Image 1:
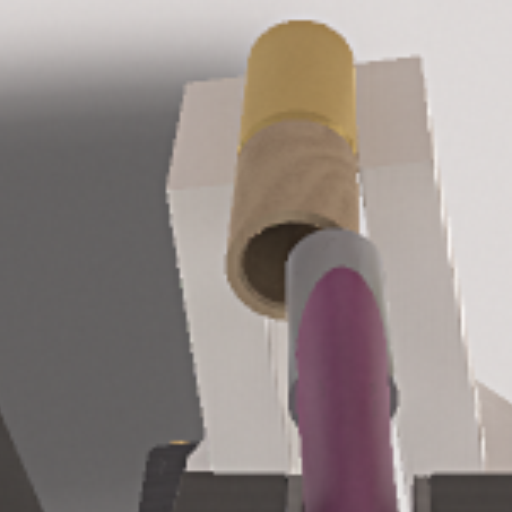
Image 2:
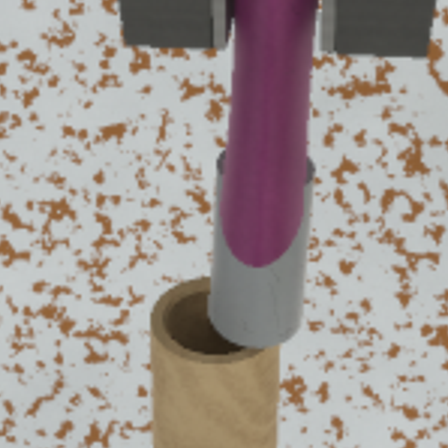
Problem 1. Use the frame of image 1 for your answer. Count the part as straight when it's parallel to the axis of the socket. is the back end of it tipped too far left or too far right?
right
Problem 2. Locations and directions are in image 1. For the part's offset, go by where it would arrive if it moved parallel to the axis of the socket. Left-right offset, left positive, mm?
-4.1 mm
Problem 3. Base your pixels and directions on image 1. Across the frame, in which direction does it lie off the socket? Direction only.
right
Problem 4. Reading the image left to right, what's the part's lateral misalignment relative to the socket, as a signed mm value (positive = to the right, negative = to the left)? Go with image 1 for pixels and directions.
+4.1 mm
